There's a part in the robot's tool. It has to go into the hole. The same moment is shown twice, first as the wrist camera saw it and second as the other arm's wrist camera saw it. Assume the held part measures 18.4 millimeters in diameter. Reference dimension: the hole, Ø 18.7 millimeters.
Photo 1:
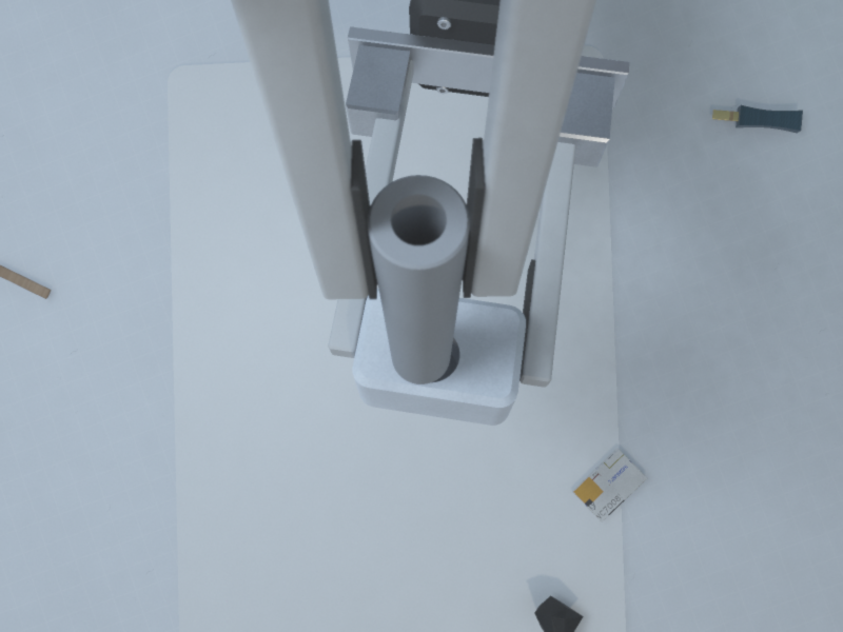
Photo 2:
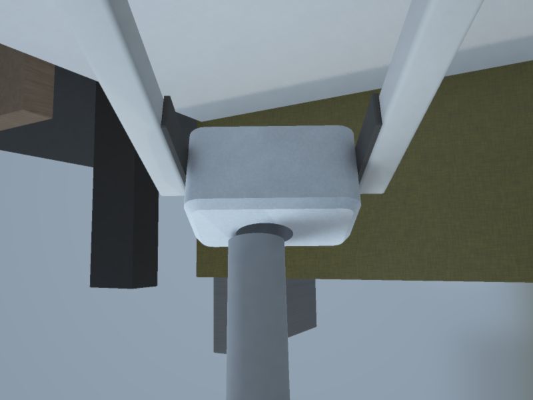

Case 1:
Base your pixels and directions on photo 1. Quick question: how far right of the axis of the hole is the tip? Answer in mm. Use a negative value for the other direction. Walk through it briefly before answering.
Tip at [420, 355], hole at [430, 354]
Gap along the axis ≈ 1.9 mm
Pushed straight in, it lands at [420, 357]
Its miss has a component of 9.4 px left
Scale that way ≈ 3.17 px/mm
Offset = 9.4 / 3.17 = 3.0 mm
Answer: -3.0

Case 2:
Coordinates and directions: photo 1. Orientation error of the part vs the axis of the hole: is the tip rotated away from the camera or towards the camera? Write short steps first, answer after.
Tip at [420, 355]
50 mm back along its center line: [420, 307]
If it were straight, that would be at [419, 293]
The difference has a component of 14.2 px towards the camera
At about 3.74 px/mm, that's 14.2 / 3.74 = 3.8 mm
Its rear end leans asin(3.8 / 50) = 4° that way, so its tip points away from the camera
Answer: Away

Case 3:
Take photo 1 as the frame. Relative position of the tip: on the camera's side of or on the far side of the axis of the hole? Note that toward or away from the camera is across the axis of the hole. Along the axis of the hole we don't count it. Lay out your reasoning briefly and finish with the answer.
Photo 1: tip at [420, 355], hole at [430, 354]
Photo 2: tip at [256, 241], hole at [264, 234]
Let g be the gap along the axis, d the offset away from photo 1's camera, and s the offset to the right in photo 1
s ≈ -3.0 mm
In photo 1 it looks -0.5 mm out along the axis: 0.31 g + 0.95 d + 0.02 s = -0.5
In photo 2 it looks 2.4 mm out along the axis: 0.93 g - 0.37 d - 0.07 s = 2.4
Solving: g = 1.9 mm, d = -1.1 mm
Answer: Camera's side
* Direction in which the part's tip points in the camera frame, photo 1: [0.00, 0.30, 0.96]
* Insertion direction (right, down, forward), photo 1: [0.00, 0.37, 0.93]
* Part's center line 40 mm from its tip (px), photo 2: [257, 373]
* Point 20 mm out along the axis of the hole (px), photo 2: [264, 295]
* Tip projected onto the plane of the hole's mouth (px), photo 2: [256, 236]

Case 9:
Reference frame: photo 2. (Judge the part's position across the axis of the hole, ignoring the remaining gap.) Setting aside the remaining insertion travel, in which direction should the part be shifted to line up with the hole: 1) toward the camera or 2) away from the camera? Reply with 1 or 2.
1

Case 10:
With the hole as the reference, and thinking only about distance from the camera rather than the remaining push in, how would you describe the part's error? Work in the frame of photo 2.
Further from the camera than the target
